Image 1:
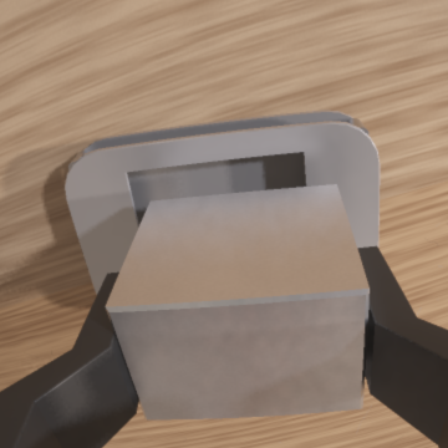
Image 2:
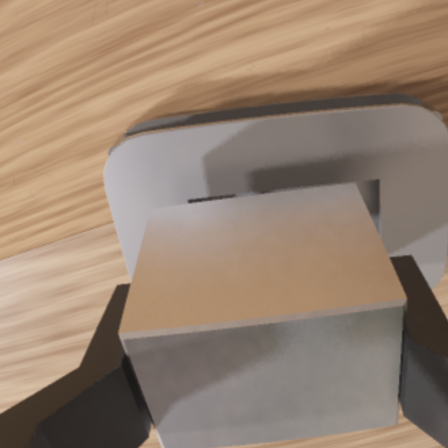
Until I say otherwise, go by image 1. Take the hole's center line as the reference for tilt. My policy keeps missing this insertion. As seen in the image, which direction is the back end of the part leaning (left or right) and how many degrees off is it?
Left, 2 degrees
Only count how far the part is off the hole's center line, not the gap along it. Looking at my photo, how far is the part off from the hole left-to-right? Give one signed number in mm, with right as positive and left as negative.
+9.0 mm
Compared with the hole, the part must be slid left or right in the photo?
Left
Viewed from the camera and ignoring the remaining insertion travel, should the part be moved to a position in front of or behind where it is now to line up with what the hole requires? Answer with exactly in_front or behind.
in_front
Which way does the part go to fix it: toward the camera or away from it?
Toward the camera, 4.3 mm.
